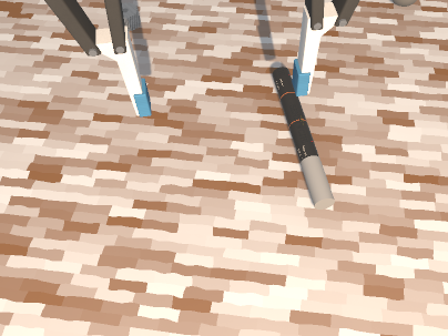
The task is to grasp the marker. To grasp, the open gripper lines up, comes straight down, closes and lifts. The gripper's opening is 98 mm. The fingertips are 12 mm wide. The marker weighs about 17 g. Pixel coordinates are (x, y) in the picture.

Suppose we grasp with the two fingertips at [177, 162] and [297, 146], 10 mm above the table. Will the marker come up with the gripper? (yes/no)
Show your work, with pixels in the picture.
Way in: a finger hits the marker at [308, 148].
Answer: no
